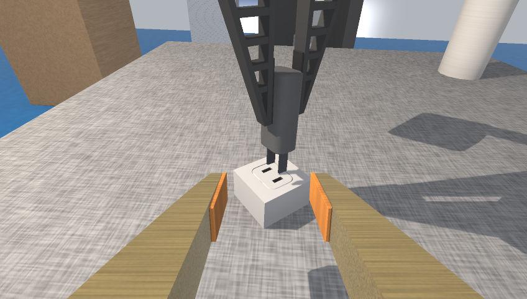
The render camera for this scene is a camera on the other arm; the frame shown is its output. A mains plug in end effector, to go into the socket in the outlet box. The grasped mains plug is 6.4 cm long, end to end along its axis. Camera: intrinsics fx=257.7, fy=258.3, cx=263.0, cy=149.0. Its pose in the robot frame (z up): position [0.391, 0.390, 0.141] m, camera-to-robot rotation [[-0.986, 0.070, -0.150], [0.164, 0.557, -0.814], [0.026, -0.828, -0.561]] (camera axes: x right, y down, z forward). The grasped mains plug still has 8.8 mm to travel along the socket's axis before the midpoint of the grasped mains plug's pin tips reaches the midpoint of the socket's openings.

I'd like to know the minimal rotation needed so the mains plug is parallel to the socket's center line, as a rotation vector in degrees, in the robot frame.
[-5, 1, 0]
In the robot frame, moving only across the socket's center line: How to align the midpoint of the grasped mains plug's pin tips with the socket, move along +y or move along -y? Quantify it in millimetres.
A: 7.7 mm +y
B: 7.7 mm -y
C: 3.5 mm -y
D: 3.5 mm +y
C
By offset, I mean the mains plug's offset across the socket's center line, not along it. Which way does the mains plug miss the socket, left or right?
right
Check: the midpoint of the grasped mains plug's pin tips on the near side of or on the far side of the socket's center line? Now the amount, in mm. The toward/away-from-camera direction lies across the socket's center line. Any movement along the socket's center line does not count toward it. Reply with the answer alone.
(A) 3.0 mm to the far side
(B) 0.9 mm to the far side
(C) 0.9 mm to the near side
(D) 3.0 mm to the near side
D
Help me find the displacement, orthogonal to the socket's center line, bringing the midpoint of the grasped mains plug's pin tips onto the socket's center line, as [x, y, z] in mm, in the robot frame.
[1.8, -3.5, 0.0]
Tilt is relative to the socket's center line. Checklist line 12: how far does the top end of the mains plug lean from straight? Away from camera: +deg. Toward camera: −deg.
5.1°
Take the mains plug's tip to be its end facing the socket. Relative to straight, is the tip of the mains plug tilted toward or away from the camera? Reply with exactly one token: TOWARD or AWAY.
TOWARD
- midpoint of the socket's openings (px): (272, 174)
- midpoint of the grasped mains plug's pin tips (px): (276, 167)
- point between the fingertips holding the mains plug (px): (281, 117)
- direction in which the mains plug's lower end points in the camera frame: [-0.03, 0.87, 0.49]
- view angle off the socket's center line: 50.4 degrees
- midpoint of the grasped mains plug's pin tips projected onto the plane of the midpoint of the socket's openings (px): (275, 177)
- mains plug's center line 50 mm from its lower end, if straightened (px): (281, 98)
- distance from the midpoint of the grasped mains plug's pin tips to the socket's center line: 4.0 mm
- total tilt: 5.1 degrees
